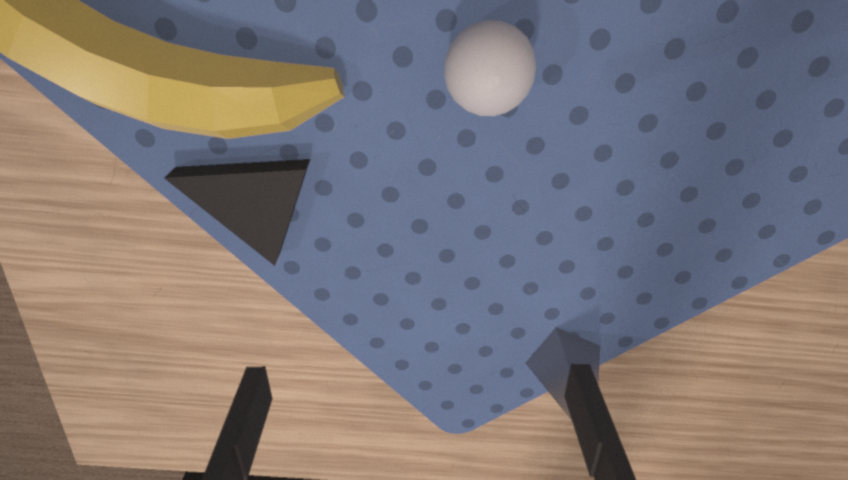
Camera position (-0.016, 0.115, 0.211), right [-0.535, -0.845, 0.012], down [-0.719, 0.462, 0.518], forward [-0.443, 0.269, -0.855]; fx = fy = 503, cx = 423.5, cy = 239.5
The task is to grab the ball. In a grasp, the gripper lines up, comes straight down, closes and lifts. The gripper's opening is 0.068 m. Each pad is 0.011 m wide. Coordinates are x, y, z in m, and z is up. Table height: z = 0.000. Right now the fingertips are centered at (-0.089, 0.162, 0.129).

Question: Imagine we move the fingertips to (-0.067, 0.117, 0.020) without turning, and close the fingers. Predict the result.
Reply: It's held firmly, and lifts cleanly.

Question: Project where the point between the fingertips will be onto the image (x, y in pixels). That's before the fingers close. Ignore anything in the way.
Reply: (487, 74)

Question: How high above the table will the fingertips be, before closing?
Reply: 0.020 m
